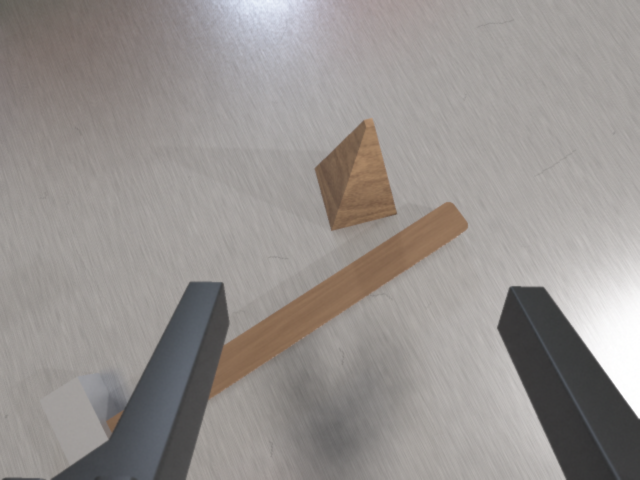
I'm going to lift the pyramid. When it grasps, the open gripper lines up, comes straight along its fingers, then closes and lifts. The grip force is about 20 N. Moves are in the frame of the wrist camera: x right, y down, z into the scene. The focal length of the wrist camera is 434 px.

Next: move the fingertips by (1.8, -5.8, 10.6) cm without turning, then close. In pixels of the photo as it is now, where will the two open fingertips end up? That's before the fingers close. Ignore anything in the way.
(306, 159) and (450, 161)

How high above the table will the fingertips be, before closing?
4.9 cm

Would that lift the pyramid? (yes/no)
yes
